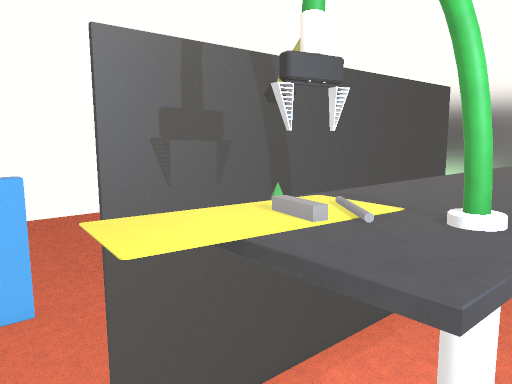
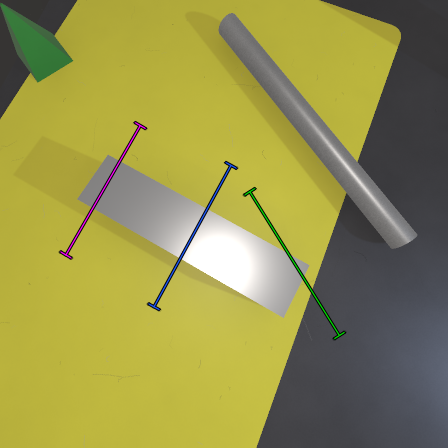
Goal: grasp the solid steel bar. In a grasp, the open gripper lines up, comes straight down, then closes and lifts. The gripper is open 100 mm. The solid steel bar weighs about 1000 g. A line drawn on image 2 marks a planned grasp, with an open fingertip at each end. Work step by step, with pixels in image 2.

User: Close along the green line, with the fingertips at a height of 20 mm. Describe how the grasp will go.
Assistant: Open fingertips: (249, 191) and (339, 335)
Way in: clear.
The fingers overlap it by 9 mm from their tips.
They meet a corner or a slope.
That's too steep for friction to hold.
Answer: It slips out as the fingers close.
